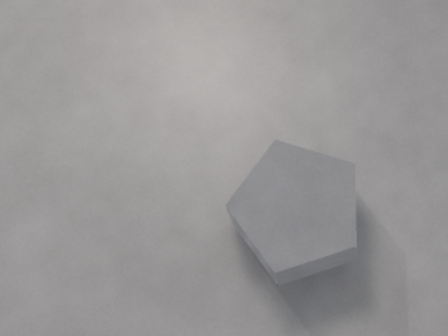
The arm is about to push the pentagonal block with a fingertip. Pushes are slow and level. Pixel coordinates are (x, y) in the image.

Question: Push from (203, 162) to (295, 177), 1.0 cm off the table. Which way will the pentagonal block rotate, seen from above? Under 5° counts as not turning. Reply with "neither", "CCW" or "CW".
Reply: CW

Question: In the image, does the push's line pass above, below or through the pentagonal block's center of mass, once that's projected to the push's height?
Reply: Above it

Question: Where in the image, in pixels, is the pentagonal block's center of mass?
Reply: (297, 214)

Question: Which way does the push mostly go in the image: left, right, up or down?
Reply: right
